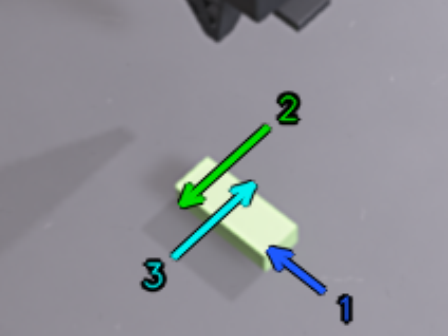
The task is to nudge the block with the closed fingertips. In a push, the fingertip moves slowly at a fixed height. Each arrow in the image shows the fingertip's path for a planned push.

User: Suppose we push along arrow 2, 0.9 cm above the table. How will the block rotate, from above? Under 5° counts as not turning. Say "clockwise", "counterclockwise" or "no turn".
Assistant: counterclockwise
